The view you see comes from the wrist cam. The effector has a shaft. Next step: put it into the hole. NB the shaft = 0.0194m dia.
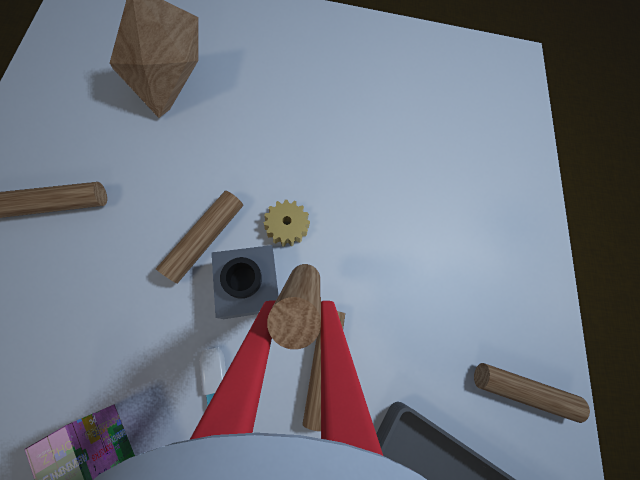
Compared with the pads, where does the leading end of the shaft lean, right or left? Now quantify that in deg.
0 degrees
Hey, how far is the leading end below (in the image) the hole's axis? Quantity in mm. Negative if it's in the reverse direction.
5
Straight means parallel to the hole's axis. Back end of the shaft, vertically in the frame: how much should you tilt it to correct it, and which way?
21°, up
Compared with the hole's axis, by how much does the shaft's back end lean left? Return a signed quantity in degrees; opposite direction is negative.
6
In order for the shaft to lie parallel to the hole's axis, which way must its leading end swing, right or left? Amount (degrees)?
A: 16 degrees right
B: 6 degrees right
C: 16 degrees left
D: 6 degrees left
D
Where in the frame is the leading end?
(305, 279)
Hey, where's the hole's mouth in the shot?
(240, 276)
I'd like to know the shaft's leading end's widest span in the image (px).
31 px
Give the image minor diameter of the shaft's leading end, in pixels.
30 px
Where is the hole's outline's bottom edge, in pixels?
(239, 291)
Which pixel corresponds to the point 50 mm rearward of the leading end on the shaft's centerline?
(299, 300)
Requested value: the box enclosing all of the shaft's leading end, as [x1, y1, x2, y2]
[289, 263, 320, 294]
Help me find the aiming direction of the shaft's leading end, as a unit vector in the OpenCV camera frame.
[0.00, -0.07, 1.00]
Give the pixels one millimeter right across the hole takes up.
1.5
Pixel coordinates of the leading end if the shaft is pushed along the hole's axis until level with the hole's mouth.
(302, 284)
